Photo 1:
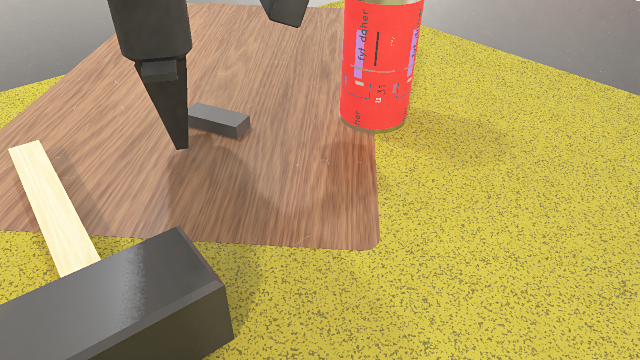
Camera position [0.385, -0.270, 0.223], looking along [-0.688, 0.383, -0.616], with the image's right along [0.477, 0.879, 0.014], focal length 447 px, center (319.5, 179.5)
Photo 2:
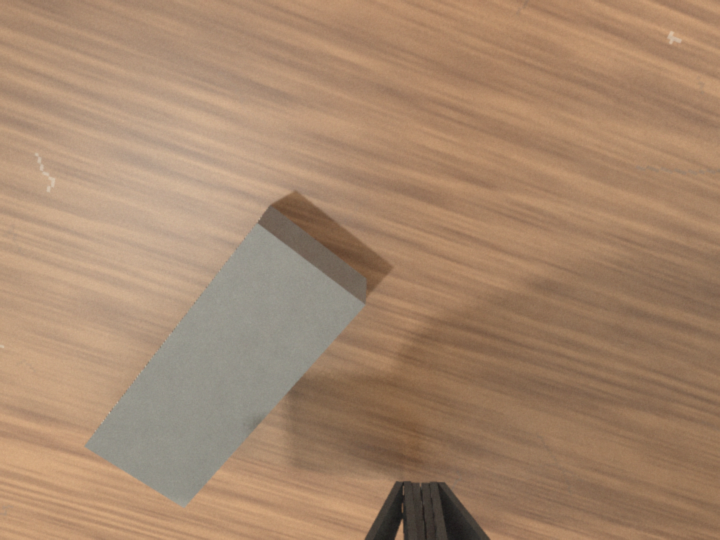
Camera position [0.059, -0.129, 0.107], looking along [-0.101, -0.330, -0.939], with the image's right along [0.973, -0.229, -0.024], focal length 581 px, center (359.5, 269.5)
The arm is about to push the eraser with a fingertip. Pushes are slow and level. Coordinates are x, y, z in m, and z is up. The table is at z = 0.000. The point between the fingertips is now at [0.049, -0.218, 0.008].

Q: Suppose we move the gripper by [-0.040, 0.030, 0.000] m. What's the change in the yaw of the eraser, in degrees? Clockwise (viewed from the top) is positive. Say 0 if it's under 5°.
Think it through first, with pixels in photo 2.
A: The push goes from [419, 500] to [196, 418].
In photo 2, it goes mostly left.
The center of mass is at [225, 362]. Projected to the push's height, it's at [223, 366].
The push's line passes below the center of mass.
Pushing left, below the center of mass, turns it clockwise.
Answer: 30
